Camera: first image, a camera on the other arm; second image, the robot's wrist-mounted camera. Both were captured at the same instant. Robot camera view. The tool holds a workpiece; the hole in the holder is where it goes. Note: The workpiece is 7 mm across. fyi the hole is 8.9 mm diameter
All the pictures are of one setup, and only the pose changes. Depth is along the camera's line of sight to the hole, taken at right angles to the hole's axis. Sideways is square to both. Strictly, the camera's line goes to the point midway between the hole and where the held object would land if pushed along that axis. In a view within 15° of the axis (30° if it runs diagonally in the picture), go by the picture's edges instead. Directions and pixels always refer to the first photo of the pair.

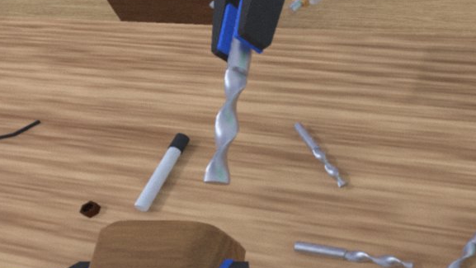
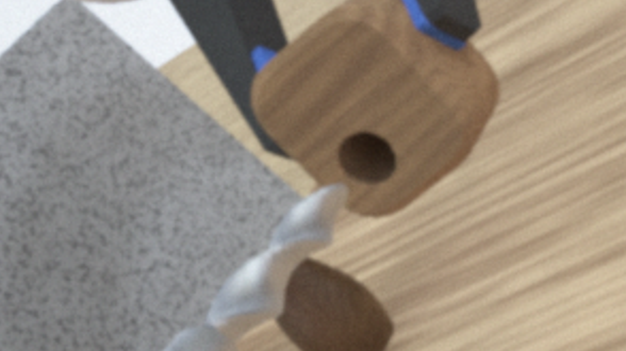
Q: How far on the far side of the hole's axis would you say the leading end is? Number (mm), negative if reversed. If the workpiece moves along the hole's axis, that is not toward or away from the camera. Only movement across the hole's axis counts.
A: 0.0
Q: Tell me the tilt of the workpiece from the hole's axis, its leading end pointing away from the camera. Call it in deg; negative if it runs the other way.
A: 0.0

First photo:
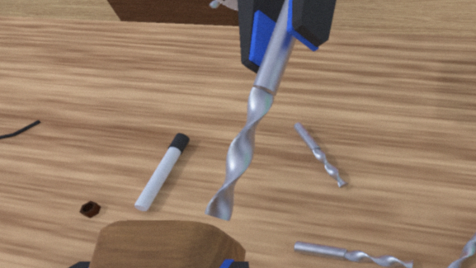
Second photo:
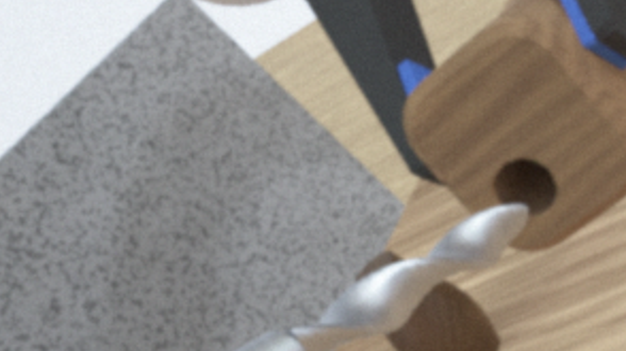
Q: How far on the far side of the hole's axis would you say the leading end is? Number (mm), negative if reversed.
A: 0.8
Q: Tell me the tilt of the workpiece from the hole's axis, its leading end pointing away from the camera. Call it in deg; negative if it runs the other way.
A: 20.5
